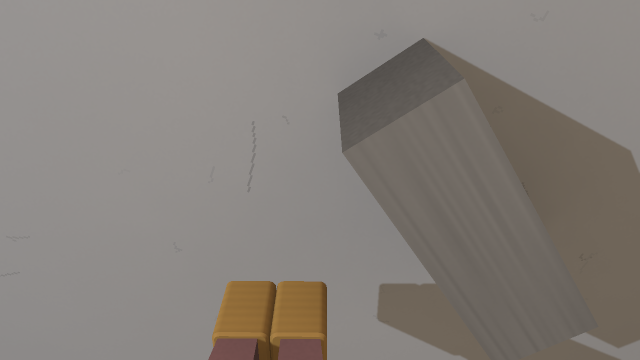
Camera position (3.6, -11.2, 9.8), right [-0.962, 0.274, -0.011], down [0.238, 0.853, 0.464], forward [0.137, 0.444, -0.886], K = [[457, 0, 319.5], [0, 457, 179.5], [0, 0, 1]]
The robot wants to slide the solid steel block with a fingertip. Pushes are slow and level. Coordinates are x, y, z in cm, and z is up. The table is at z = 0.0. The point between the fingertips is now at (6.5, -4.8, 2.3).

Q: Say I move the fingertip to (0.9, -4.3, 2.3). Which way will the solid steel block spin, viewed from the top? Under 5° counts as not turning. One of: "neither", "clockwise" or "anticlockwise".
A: anticlockwise

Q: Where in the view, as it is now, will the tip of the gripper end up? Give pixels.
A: (548, 268)

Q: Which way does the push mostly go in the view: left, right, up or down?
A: right

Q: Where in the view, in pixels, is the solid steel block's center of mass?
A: (460, 203)
